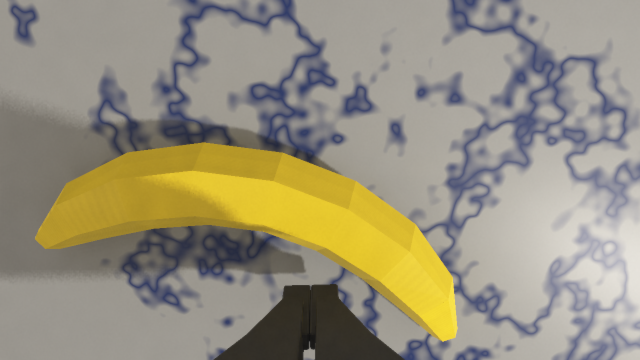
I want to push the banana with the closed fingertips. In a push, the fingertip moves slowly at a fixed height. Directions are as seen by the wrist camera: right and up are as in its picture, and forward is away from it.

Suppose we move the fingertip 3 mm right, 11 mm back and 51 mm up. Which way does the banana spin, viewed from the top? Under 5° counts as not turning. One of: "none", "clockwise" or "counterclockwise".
counterclockwise

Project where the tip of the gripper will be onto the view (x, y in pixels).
[319, 156]

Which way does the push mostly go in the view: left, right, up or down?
up

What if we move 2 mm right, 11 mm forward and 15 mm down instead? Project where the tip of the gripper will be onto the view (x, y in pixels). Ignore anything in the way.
[316, 319]
